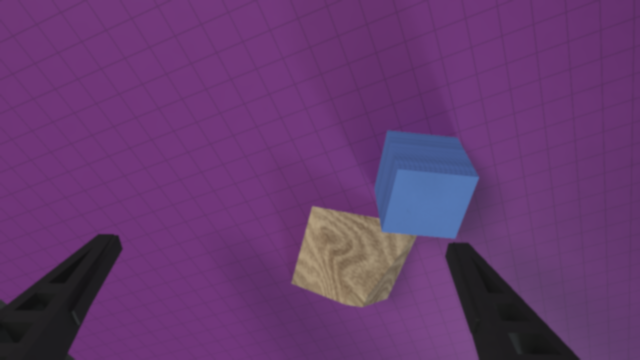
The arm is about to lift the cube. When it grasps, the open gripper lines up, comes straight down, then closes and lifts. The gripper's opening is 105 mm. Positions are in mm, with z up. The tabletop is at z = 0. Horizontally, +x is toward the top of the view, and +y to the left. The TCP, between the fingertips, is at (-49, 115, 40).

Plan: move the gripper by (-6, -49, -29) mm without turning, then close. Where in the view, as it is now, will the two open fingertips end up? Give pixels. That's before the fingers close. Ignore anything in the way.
(281, 203) and (552, 209)

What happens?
It's held firmly, and lifts cleanly.
